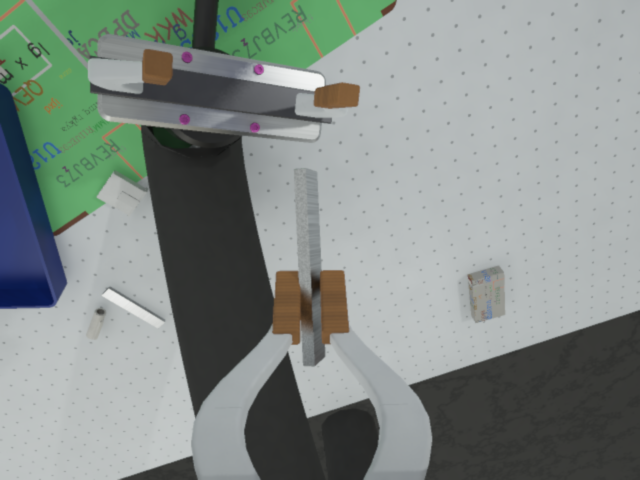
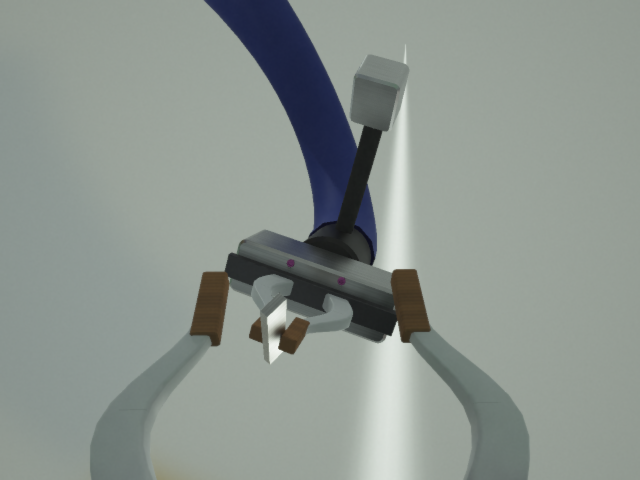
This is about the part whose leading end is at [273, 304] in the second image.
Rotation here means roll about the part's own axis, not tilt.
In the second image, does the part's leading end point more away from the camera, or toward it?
toward
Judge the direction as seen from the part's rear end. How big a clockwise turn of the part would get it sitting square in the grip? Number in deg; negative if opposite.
+21
